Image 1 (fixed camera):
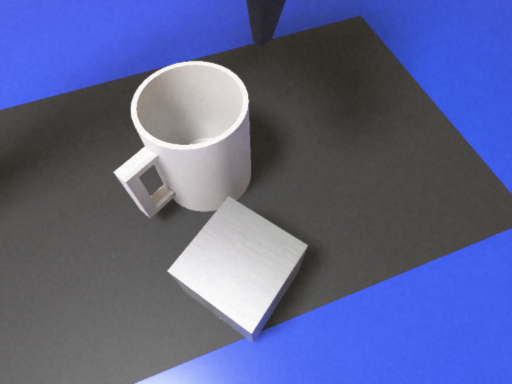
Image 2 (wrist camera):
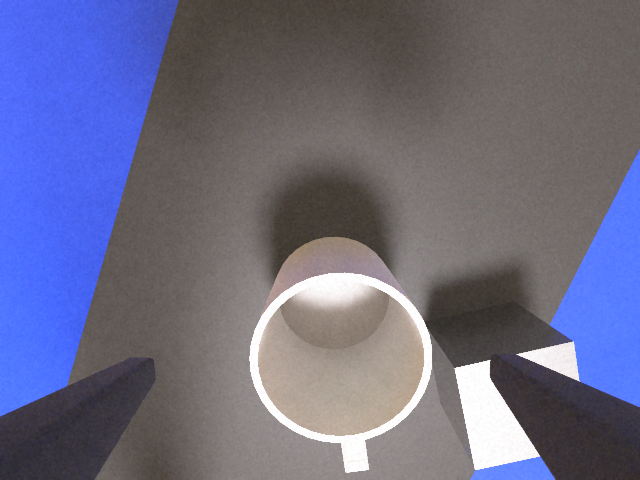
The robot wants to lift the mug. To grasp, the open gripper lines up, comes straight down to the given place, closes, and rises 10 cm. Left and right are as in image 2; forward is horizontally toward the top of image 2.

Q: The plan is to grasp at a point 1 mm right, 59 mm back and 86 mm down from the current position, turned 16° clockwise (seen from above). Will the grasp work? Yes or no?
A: Yes
